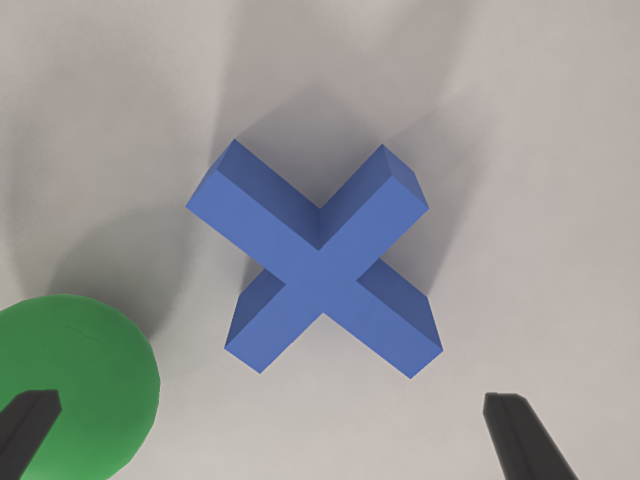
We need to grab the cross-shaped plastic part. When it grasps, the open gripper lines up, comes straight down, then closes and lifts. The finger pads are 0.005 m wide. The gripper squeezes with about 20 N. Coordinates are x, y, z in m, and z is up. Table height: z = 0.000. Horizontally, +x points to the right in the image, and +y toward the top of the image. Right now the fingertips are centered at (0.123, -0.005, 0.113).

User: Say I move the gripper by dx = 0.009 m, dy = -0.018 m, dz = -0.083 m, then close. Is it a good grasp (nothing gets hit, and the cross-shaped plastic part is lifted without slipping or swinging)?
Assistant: Yes

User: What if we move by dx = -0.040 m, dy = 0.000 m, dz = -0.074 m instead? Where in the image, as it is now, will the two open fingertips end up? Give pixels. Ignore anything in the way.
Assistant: (29, 230) and (283, 230)

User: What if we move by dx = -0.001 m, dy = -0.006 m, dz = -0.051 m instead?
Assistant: (141, 289) and (428, 290)

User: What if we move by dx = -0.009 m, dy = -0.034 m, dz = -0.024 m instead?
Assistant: (88, 448) and (401, 450)

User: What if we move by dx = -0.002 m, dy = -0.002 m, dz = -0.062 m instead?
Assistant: (150, 254) and (421, 255)

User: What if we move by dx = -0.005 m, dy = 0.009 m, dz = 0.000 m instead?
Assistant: (22, 356) and (459, 359)

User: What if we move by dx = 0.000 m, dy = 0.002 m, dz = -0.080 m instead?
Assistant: (171, 217) and (420, 218)
